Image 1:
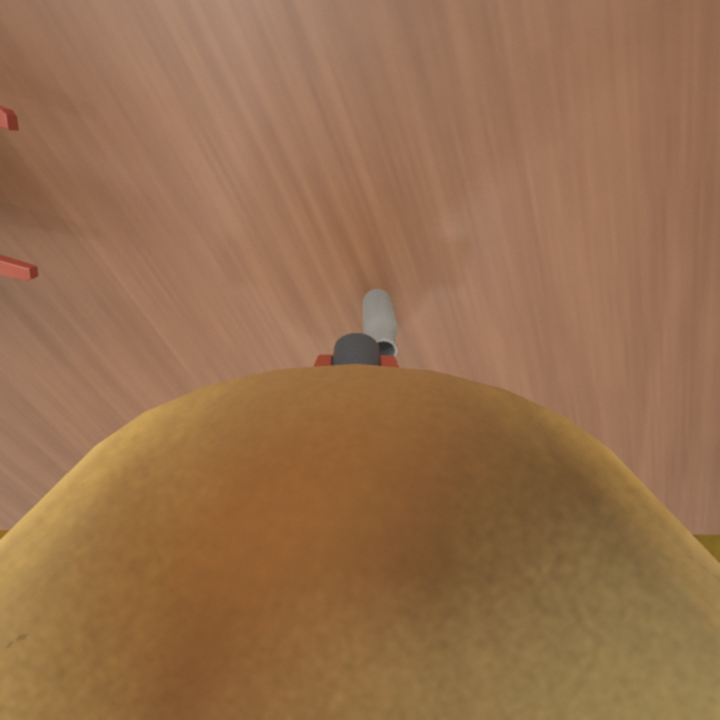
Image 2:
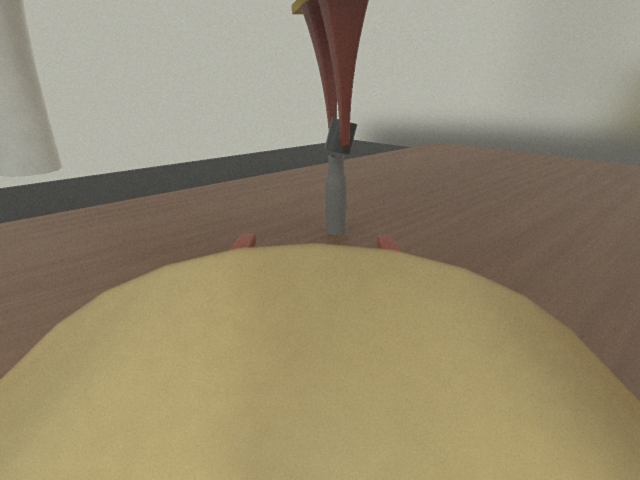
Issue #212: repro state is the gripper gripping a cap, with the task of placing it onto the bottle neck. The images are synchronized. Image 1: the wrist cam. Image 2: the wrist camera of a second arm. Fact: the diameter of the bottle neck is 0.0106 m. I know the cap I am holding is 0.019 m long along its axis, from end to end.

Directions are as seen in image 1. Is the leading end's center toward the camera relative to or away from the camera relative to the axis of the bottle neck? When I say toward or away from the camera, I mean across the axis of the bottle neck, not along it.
Toward
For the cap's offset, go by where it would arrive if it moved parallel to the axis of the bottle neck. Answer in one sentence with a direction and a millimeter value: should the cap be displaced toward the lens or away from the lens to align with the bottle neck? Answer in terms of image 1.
It should be displaced 4 mm away from the lens.
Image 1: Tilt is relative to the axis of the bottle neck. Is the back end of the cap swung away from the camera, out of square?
Yes
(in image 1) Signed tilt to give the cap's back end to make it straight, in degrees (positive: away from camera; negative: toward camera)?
-15°
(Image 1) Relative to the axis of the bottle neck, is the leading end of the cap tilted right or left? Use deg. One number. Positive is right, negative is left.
2
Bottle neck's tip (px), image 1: [383, 351]
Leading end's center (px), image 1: [356, 350]
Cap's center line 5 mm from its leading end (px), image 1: [356, 359]
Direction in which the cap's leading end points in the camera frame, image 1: [0.01, -0.69, 0.72]
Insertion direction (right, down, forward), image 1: [0.00, -0.48, 0.88]
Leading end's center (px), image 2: [337, 151]
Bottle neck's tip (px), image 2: [336, 156]
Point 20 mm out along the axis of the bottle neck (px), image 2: [336, 124]
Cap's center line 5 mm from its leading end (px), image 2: [339, 143]
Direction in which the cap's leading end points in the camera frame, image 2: [-0.24, 0.92, 0.32]
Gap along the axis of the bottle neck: 5 mm
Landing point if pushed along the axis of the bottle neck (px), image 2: [337, 159]
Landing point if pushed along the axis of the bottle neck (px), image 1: [356, 344]
